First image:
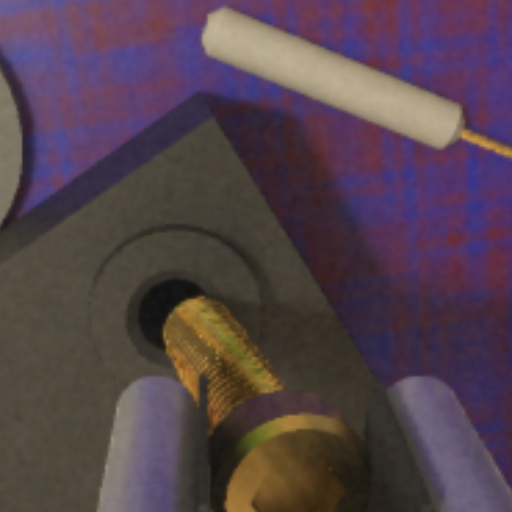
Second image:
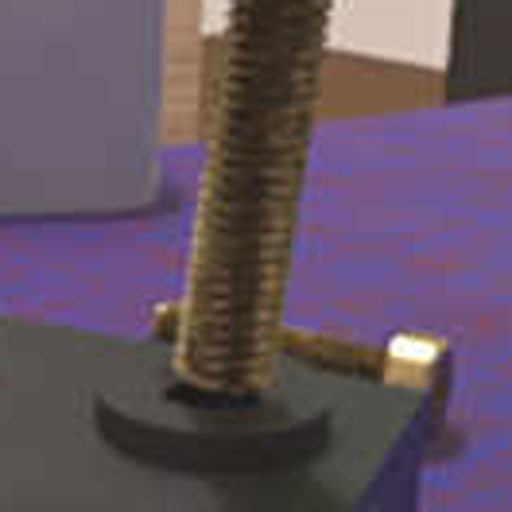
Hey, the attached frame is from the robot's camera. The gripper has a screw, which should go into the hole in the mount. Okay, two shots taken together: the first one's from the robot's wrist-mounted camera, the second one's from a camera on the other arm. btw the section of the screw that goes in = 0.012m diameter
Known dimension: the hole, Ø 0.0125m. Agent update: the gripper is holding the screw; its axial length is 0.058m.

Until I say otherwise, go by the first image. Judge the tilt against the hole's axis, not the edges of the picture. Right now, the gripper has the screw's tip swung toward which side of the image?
Left

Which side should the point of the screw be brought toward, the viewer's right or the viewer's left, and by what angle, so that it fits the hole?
The viewer's right, 8°

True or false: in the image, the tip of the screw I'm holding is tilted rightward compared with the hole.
False

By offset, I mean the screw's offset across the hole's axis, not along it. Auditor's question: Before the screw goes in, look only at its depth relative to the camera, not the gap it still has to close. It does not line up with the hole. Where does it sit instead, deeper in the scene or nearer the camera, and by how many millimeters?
Deeper in the scene, 1.6 mm

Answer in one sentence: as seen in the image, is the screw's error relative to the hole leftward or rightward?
Its error is rightward.

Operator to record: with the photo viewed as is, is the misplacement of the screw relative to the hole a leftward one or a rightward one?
Rightward
